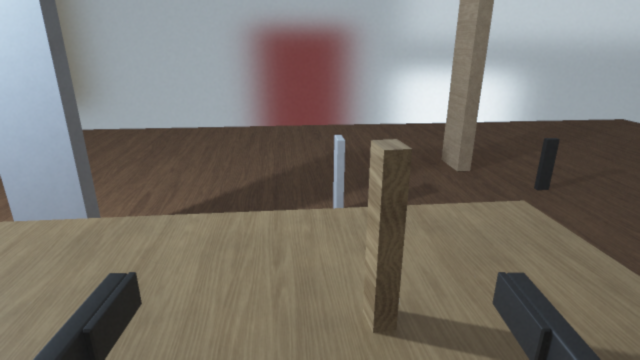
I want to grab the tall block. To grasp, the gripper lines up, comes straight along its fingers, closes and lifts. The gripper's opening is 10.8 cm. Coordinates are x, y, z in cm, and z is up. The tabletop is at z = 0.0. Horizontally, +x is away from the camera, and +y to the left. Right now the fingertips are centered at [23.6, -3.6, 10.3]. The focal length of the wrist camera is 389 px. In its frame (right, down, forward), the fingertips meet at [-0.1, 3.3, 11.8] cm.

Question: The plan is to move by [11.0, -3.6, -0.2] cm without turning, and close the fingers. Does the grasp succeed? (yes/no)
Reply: yes
